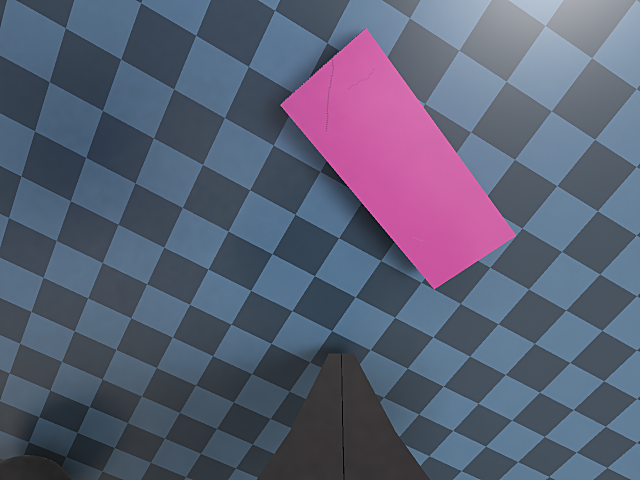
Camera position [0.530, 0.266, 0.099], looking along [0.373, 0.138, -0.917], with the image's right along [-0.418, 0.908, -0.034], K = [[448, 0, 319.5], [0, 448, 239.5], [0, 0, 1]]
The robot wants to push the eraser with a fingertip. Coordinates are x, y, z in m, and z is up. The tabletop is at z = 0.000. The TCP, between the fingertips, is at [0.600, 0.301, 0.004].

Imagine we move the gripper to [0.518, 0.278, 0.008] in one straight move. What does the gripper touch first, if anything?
The eraser

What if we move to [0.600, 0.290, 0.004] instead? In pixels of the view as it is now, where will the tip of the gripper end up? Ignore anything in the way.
[302, 354]
